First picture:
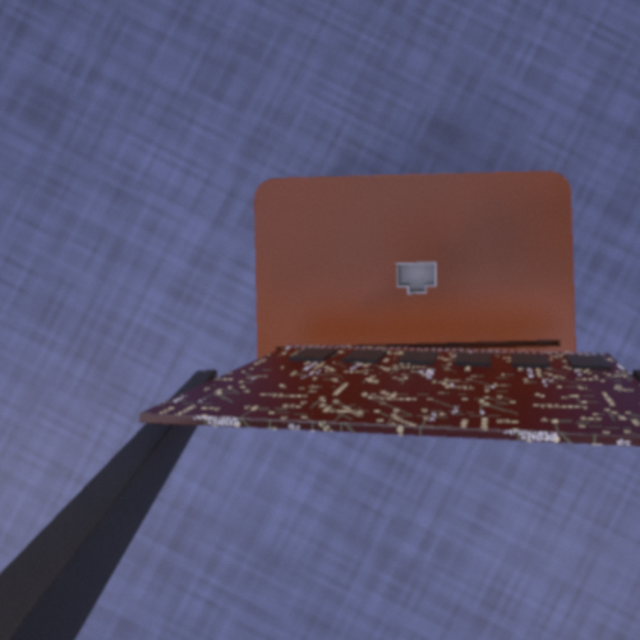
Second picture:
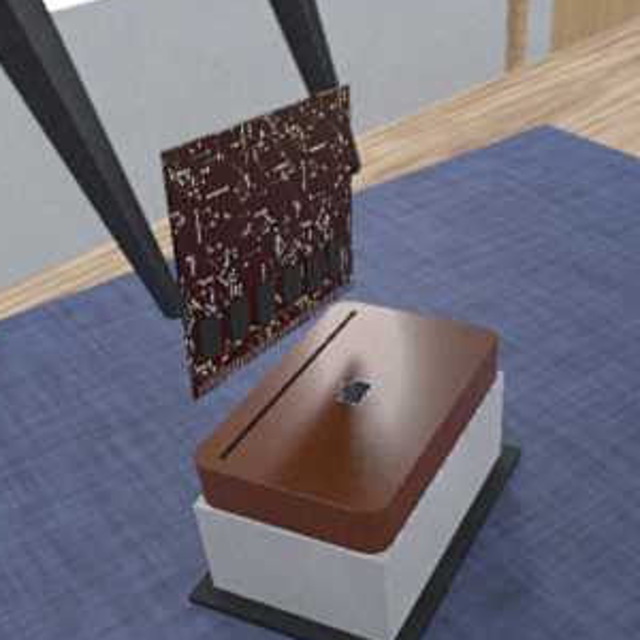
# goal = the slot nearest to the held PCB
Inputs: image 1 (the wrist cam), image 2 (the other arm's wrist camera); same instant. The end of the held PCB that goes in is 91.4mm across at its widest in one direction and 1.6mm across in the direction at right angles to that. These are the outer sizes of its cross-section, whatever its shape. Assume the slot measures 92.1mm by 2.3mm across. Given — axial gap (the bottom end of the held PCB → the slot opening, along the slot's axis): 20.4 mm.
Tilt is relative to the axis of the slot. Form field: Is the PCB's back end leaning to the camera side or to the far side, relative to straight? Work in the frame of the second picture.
The back end leans 6° to the far side.
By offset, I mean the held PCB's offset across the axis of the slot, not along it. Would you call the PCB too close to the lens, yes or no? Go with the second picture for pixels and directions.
Yes
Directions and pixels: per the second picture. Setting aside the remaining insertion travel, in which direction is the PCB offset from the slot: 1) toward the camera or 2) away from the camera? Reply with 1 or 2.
1
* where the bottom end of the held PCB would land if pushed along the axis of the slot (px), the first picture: (440, 339)
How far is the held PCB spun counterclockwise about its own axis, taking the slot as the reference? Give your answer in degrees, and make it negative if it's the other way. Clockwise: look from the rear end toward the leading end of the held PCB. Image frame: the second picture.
-1
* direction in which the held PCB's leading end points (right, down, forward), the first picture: [0.14, 0.01, 0.99]
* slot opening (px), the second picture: (295, 377)
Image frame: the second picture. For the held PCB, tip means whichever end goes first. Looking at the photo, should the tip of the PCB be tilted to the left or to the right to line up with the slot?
To the right.
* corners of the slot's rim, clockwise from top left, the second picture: (350, 312), (356, 313), (227, 456), (220, 454)
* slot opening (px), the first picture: (418, 346)
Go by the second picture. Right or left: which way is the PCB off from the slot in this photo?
It's off to the left.
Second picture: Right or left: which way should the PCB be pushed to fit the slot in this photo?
It should be pushed to the right.
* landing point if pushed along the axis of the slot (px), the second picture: (290, 390)
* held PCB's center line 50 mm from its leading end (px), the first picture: (415, 400)
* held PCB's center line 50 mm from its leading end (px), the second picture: (271, 177)
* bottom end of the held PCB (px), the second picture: (282, 337)
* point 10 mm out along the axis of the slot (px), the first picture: (417, 352)
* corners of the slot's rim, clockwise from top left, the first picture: (281, 346), (555, 339), (555, 346), (281, 353)
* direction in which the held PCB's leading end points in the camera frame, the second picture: [-0.01, 0.82, 0.57]
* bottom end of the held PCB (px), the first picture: (442, 351)
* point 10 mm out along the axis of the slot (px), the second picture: (291, 352)
